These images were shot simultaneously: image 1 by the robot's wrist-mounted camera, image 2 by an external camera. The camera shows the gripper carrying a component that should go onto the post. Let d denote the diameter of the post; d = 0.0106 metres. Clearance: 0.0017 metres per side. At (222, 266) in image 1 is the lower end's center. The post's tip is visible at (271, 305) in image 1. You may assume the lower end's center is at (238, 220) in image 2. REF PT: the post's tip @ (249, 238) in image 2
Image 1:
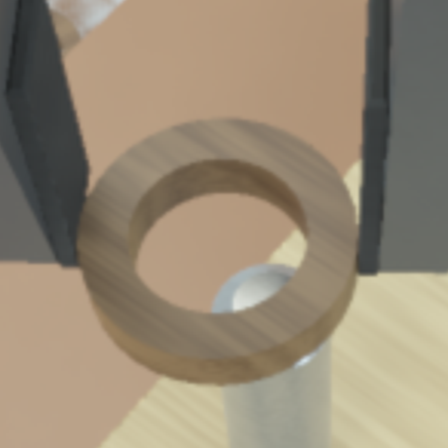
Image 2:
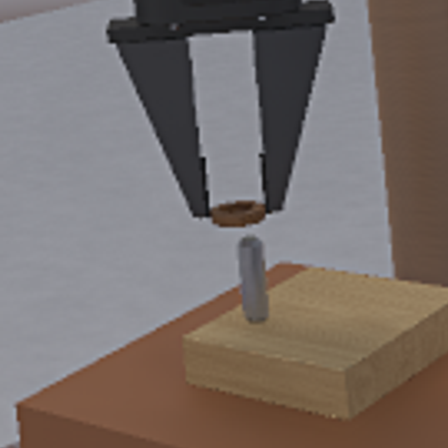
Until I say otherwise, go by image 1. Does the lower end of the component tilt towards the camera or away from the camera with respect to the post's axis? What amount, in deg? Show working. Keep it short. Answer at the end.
Lower end at (222, 266)
10 mm back along its center line: (211, 196)
If it were straight, that would be at (214, 199)
The difference has a component of 3.0 px away from the camera
At about 11.48 px/mm, that's 3.0 / 11.48 = 0.3 mm
Its tail end leans asin(0.3 / 10) = 2° that way, so its lower end points towards the camera
Answer: towards, 2°
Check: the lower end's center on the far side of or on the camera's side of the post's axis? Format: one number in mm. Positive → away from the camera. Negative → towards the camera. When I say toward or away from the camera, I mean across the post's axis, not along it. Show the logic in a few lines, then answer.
Image 1: lower end at (222, 266), post at (271, 305)
Image 2: lower end at (238, 220), post at (249, 238)
Let g be the gap along the axis, d the offset away from image 1's camera, and s the offset to the right in image 1
s ≈ -3.7 mm
In image 1 it looks 3.4 mm out along the axis: 0.47 g + 0.88 d + 0.03 s = 3.4
In image 2 it looks 7.5 mm out along the axis: 0.95 g + 0.3 d + 0.04 s = 7.5
Solving: g = 8.2 mm, d = -0.4 mm
Answer: -0.4
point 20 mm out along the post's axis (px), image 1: (262, 176)
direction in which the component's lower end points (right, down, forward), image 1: [0.02, 0.41, 0.91]
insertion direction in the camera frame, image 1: [-0.01, 0.39, 0.92]
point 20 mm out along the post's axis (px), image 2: (244, 190)
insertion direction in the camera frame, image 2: [0.12, 0.98, 0.13]
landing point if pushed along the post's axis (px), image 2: (240, 239)
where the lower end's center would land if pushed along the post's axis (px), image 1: (228, 314)
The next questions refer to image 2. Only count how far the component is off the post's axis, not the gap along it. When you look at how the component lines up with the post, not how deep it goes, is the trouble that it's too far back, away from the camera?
No
